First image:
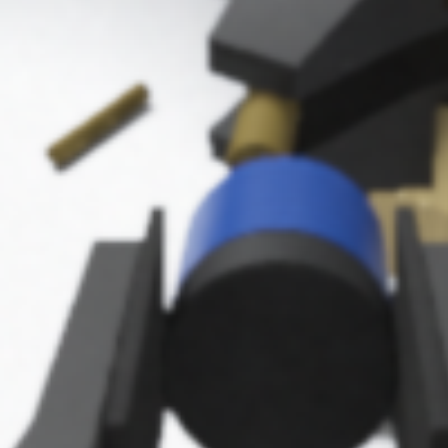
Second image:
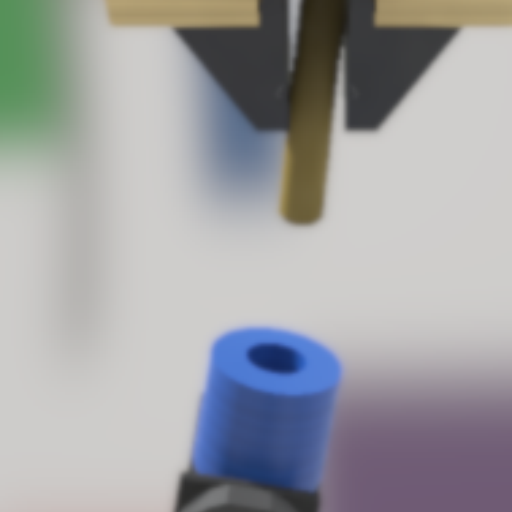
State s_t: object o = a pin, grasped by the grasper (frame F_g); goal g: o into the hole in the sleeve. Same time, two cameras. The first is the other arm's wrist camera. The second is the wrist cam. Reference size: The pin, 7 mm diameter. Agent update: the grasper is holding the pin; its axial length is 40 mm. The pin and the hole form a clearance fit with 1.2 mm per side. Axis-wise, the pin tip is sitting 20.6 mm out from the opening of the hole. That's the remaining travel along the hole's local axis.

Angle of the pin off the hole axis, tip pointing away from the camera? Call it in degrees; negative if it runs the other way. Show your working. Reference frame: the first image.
Tip at [255, 175]
20 mm back along its center line: [270, 104]
If it were straight, that would be at [261, 115]
The difference has a component of 11.5 px towards the camera
At about 7.74 px/mm, that's 11.5 / 7.74 = 1.5 mm
Its rear end leans asin(1.5 / 20) = 4° that way, so its tip points away from the camera
Final answer: +4

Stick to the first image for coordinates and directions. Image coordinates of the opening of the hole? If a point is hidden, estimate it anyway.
[283, 254]

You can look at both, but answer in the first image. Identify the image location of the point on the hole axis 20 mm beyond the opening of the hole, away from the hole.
[287, 178]

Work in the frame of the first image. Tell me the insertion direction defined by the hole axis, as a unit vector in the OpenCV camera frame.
[-0.03, 0.21, -0.98]

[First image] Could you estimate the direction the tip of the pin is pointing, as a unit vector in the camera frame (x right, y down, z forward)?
[-0.08, 0.28, -0.96]

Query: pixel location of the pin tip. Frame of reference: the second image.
[300, 220]

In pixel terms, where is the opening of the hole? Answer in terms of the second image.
[276, 358]

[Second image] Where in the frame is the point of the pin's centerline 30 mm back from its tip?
[320, 25]

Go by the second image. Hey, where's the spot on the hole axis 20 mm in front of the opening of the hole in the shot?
[299, 231]

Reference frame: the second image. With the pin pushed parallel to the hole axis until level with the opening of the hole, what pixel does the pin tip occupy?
[277, 347]

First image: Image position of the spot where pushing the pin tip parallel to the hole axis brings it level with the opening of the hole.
[248, 253]
